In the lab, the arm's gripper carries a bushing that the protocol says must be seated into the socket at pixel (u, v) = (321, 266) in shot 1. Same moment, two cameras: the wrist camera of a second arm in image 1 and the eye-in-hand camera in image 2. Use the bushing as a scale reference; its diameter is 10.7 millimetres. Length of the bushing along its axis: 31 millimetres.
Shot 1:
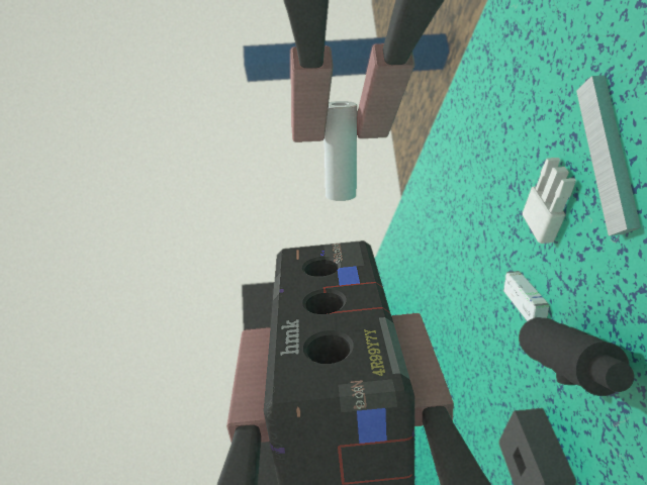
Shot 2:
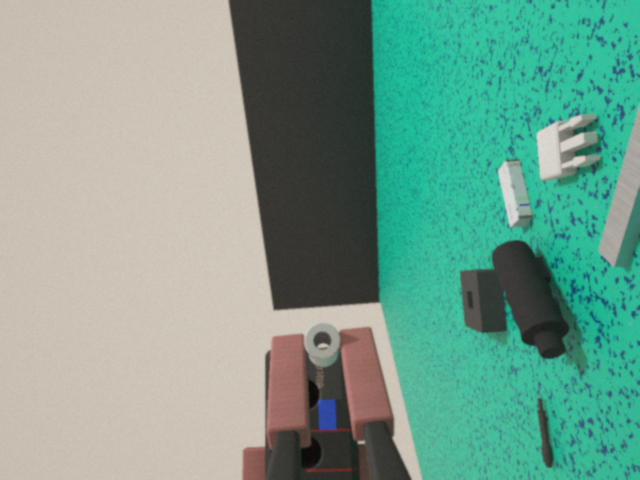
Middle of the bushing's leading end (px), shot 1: [340, 195]
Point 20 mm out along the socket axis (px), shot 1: [315, 211]
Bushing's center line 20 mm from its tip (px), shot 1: [340, 137]
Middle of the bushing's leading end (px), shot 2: [323, 351]
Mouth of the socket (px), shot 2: [304, 394]
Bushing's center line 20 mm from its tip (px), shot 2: [322, 344]
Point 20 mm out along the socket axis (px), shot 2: [298, 393]
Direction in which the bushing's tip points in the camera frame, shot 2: [0.02, 0.33, 0.94]
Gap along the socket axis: 19 mm
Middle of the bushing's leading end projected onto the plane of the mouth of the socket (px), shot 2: [326, 355]
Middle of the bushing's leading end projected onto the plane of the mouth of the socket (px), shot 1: [344, 243]
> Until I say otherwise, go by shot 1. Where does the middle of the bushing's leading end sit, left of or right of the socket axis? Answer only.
Right
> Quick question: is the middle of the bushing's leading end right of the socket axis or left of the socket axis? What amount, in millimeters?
Right, 9 mm
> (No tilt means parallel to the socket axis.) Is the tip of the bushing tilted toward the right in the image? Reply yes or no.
no
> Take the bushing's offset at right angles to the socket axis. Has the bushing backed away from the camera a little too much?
Yes
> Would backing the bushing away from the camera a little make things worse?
Yes
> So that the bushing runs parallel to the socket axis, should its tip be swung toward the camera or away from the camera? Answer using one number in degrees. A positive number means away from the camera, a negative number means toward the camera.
1
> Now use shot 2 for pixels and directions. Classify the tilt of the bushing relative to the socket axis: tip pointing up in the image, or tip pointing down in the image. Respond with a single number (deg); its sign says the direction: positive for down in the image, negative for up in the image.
1
